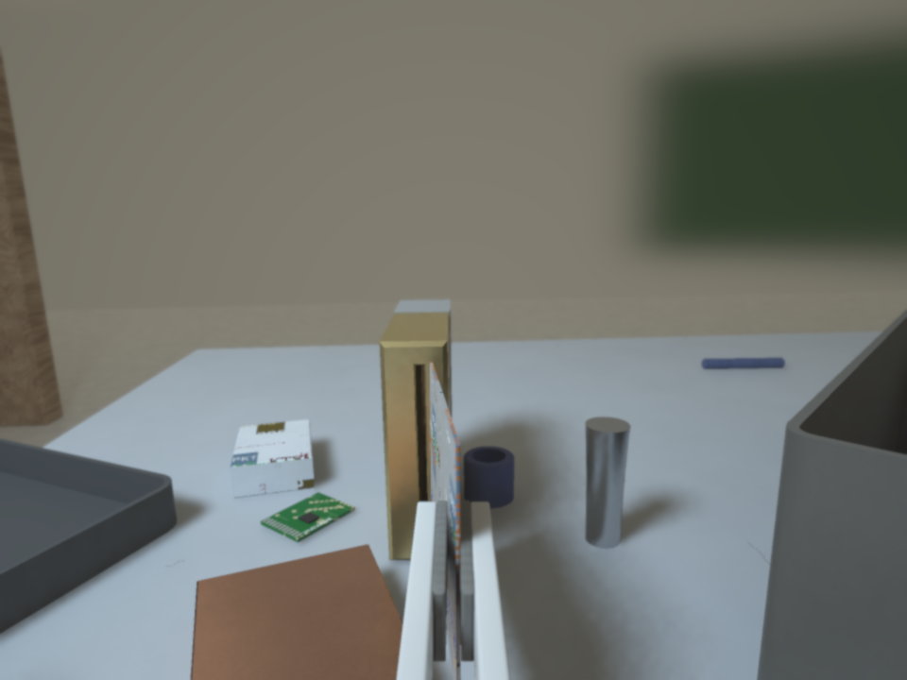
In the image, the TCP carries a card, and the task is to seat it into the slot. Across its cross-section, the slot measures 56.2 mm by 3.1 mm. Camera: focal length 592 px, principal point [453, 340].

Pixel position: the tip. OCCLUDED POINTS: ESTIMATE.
[431, 440]

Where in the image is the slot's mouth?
[421, 443]

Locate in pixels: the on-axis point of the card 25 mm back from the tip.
[436, 467]

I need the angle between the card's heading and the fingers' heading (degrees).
7

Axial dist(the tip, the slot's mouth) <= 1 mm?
no

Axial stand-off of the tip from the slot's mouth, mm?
5.9 mm

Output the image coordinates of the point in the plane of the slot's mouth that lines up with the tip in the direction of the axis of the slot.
[432, 434]

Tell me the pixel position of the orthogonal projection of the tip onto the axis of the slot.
[420, 450]

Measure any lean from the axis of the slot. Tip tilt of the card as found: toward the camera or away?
As found, the tip is tilted 5° away from the camera.

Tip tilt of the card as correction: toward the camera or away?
As correction, the tip should be tilted 5° toward the camera.

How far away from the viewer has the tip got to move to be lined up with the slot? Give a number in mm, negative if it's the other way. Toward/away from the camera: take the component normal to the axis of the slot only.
3.9

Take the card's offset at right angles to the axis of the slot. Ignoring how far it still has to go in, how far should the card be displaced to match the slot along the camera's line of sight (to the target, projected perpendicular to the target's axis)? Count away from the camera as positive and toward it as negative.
+3.9 mm

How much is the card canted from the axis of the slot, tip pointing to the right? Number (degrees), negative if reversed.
-5

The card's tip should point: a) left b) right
b

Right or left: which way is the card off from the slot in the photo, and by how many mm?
Right, 3.3 mm

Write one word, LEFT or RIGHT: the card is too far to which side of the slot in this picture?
RIGHT

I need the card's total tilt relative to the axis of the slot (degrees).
7
